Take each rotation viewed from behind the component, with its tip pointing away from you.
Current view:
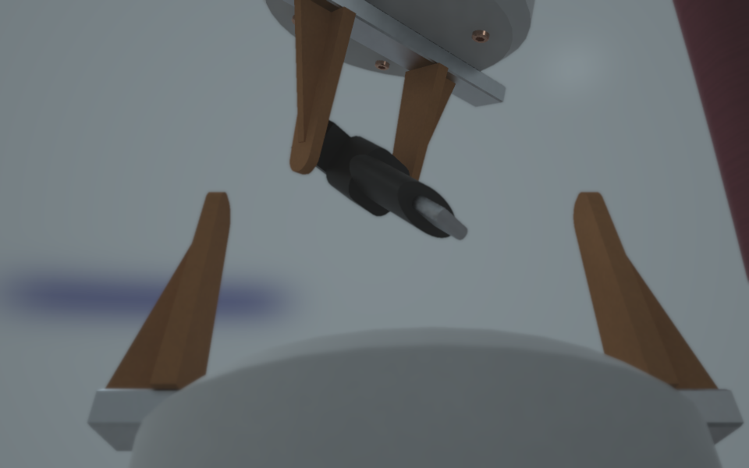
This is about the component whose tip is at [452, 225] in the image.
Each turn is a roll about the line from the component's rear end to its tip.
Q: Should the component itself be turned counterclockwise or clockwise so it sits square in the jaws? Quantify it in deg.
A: clockwise, 15°
